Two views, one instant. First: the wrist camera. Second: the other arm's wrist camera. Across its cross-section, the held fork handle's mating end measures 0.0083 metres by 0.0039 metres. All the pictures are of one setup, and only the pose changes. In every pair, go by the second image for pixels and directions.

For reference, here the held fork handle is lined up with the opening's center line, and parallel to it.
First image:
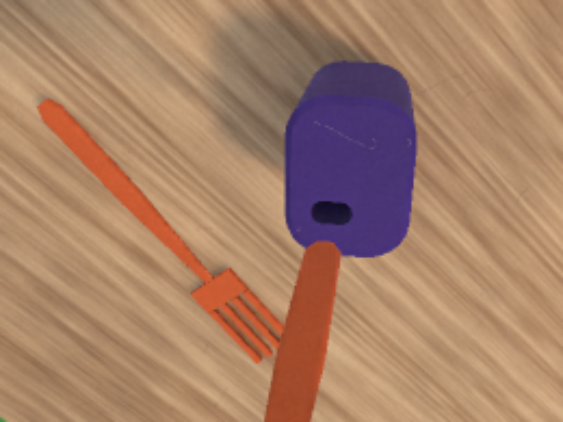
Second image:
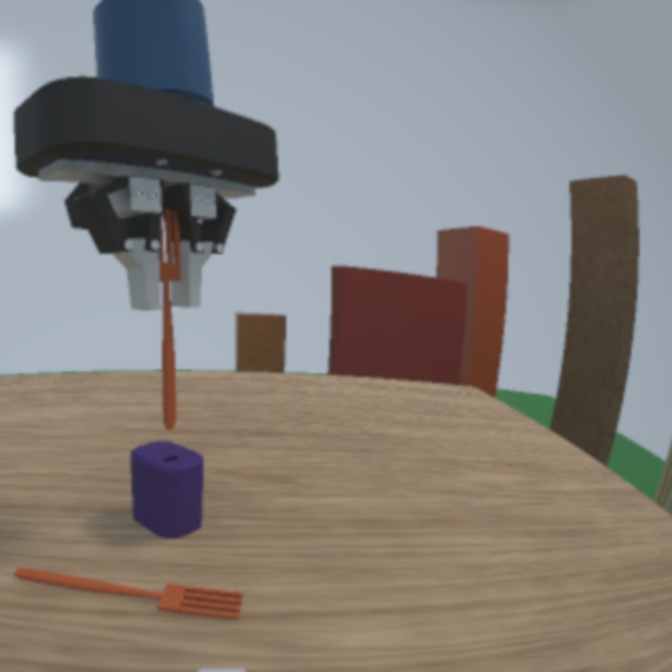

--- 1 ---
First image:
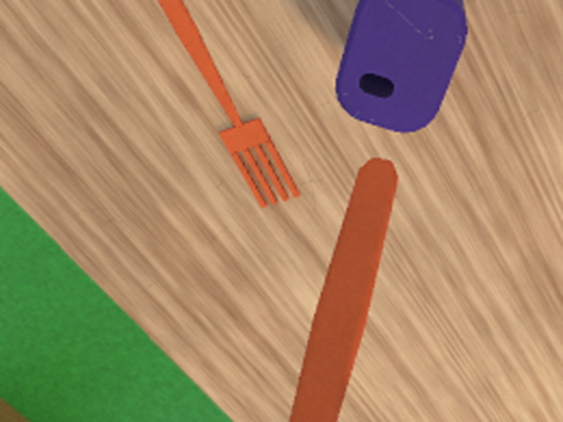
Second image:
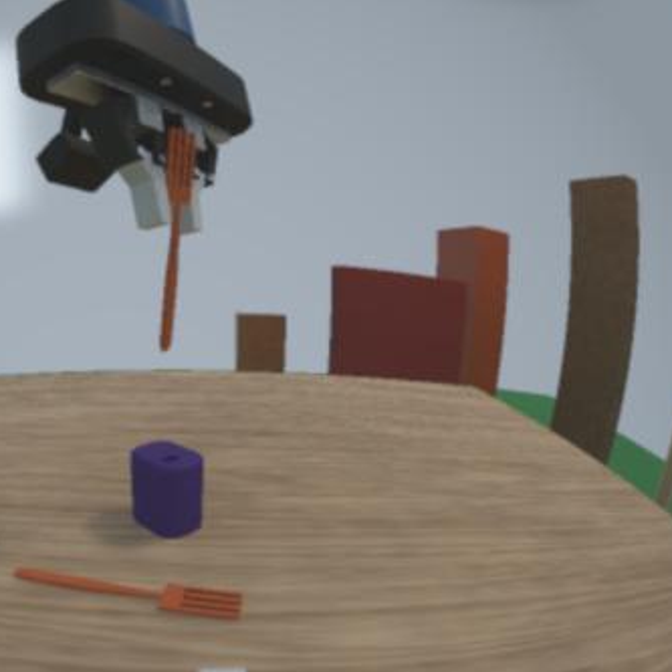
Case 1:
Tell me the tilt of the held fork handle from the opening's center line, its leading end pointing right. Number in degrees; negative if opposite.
-7
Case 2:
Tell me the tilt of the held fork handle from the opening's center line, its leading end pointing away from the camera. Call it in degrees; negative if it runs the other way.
+11
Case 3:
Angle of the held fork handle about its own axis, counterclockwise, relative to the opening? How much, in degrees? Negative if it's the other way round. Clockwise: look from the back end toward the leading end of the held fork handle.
+10
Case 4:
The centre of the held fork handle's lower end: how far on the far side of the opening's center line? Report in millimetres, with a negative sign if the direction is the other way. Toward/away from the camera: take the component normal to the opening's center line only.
+8.7
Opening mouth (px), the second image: [170, 458]
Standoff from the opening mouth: 59.7 mm

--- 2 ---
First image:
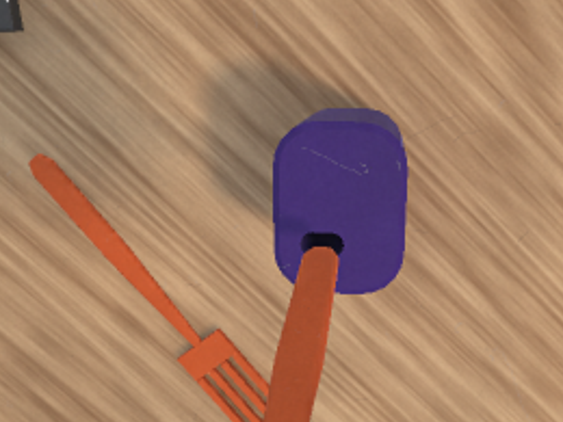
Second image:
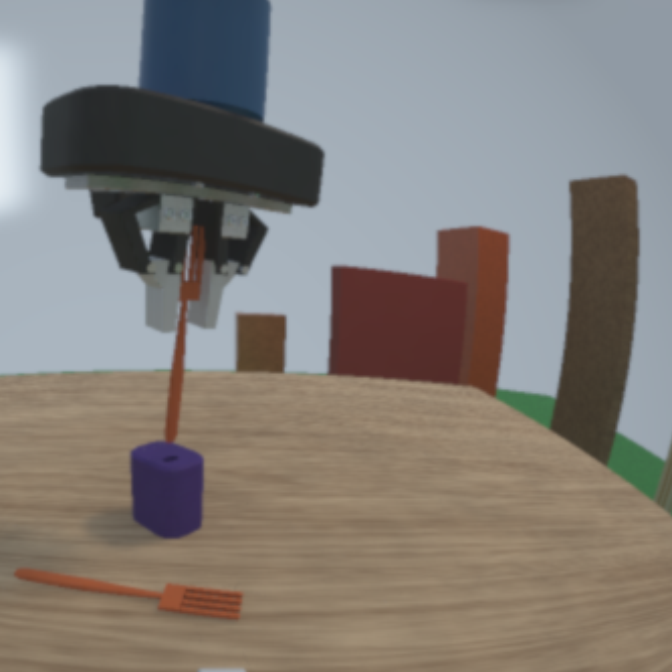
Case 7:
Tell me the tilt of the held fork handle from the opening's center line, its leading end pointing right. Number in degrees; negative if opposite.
-6
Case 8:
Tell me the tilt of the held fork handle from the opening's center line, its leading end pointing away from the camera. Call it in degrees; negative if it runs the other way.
+7
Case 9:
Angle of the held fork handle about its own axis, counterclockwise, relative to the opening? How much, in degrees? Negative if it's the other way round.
-2
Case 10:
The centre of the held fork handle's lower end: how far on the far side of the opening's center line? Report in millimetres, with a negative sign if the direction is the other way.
+1.7
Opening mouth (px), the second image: [170, 458]
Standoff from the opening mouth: 9.4 mm

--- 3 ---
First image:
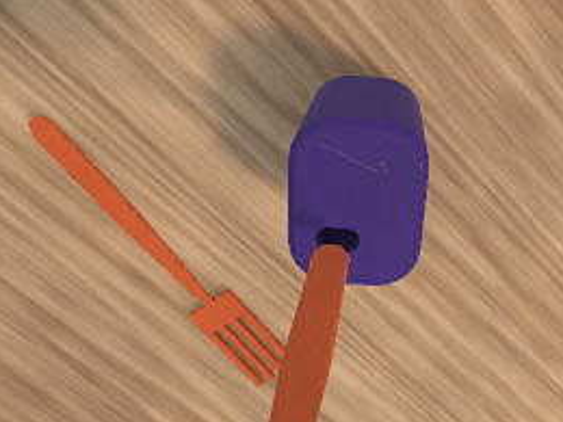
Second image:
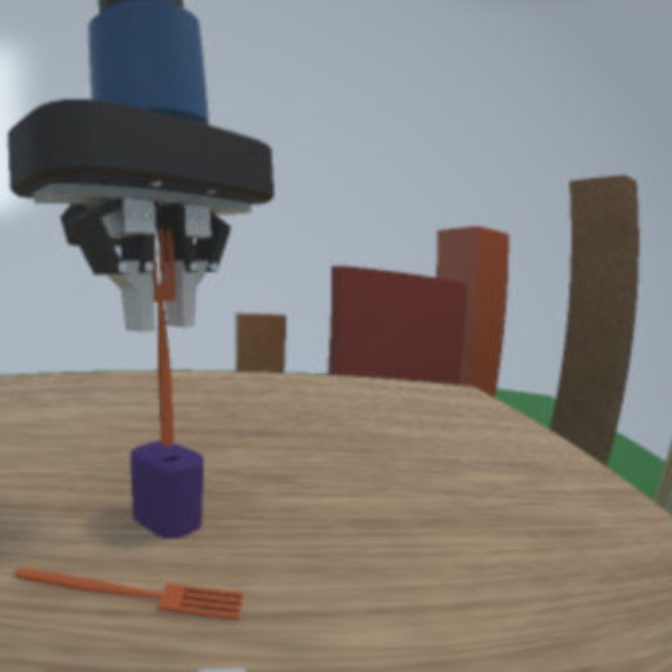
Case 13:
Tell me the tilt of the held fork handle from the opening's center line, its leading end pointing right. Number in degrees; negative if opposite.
+1
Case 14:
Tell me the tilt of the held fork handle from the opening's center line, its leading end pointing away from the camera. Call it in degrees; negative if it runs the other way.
0
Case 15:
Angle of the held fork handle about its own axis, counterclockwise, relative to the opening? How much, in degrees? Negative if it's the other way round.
-3
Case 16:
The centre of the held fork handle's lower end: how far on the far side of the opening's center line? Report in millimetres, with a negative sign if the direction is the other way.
+0.7
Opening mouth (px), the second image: [170, 458]
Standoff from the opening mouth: 7.3 mm

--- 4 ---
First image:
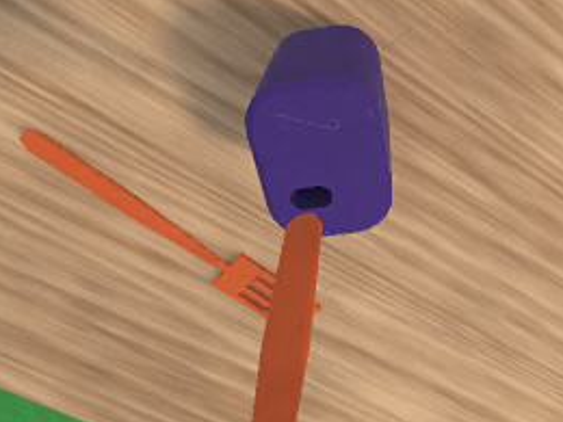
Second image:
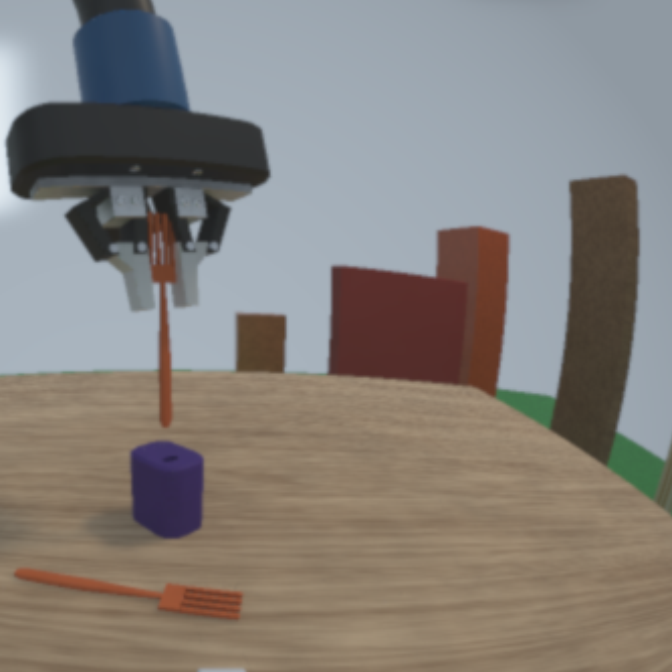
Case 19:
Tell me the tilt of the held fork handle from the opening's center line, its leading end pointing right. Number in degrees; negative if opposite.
0
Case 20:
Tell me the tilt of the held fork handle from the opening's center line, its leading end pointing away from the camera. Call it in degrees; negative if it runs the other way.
-2
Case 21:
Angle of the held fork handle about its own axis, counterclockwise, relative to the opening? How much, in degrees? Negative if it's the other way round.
+6
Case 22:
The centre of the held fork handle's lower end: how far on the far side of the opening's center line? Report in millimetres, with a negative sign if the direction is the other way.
+4.7
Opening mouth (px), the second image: [170, 458]
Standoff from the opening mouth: 17.2 mm
